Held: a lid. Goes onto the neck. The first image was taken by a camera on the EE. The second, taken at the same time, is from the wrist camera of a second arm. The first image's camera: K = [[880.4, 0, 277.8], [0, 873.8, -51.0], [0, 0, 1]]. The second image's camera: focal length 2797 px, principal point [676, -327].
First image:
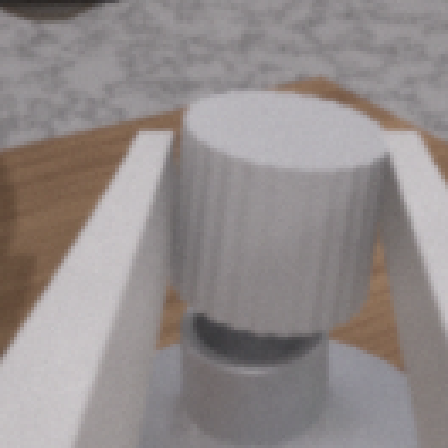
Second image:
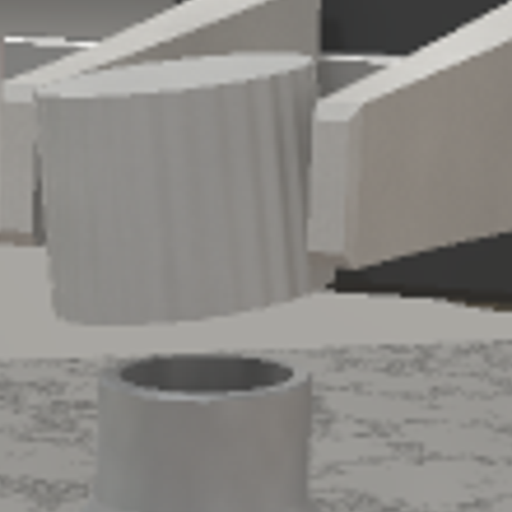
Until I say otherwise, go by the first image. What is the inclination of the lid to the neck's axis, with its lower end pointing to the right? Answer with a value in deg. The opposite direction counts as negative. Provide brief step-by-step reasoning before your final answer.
Lower end at [267, 275]
20 mm back along its center line: [285, 141]
If it were straight, that would be at [267, 143]
The difference has a component of 18.1 px to the right
At about 7.38 px/mm, that's 18.1 / 7.38 = 2.5 mm
Its tail end leans asin(2.5 / 20) = 7° that way, so its lower end points to the left
Final answer: -7
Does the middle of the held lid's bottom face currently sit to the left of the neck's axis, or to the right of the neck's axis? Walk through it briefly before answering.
Lower end at [267, 275], neck at [255, 319]
Gap along the axis ≈ 7.8 mm
Pushed straight on, it lands at [268, 323]
Its miss has a component of 13.0 px to the right
Scale that way ≈ 7.03 px/mm
Offset = 13.0 / 7.03 = 1.8 mm
Final answer: right
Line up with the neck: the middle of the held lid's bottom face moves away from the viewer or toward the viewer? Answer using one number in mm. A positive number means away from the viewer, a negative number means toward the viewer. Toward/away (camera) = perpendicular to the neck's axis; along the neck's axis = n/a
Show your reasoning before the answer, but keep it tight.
The first image: lower end at [267, 275], neck at [255, 319]
The second image: lower end at [195, 293], neck at [206, 373]
Let g be the gap along the axis, d the offset away from the first image's camera, and s the offset to the right in the first image
s ≈ 1.9 mm
In the first image it looks 5.8 mm out along the axis: 0.81 g + 0.58 d = 5.8
In the second image it looks 7.9 mm out along the axis: 0.98 g - 0.2 d + 0.07 s = 7.9
Solving: g = 7.8 mm, d = -0.8 mm
Final answer: 0.8
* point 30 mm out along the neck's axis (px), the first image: [253, 125]
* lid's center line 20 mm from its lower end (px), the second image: [177, 95]
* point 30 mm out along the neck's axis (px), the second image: [219, 74]
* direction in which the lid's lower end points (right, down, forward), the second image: [0.09, 1.00, -0.01]
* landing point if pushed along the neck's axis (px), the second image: [192, 370]
